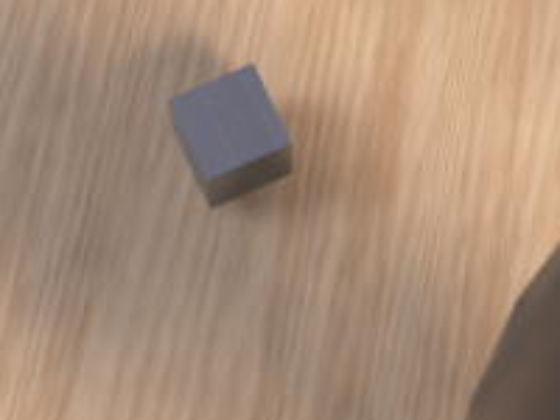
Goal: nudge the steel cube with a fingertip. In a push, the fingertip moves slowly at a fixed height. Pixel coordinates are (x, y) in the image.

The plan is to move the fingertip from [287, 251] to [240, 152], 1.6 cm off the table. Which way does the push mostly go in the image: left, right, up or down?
up

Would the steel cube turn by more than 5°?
No
